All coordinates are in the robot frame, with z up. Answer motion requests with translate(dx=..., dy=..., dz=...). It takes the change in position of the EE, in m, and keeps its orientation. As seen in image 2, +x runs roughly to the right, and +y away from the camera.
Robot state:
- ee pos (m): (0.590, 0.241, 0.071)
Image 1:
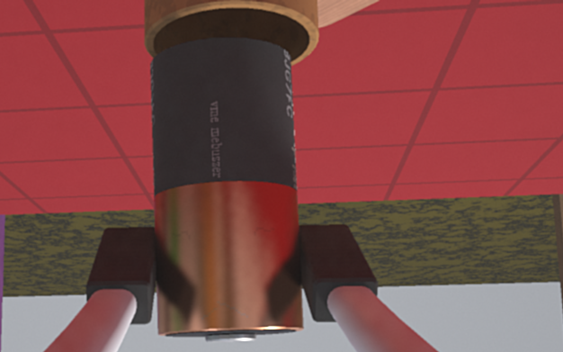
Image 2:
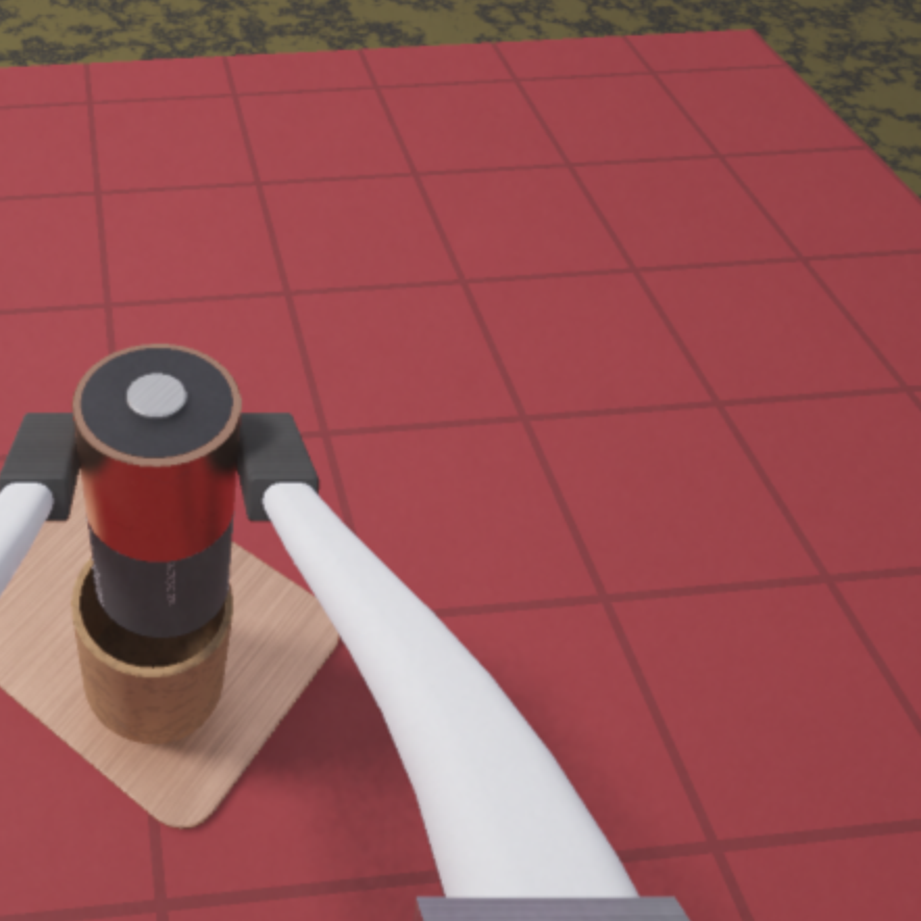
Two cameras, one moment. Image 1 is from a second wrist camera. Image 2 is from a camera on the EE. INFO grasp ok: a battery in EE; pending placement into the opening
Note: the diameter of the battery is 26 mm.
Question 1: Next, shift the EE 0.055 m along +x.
translate(dx=0.055, dy=0.000, dz=0.000)
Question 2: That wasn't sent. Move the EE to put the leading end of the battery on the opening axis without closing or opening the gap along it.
translate(dx=-0.002, dy=-0.003, dz=0.000)
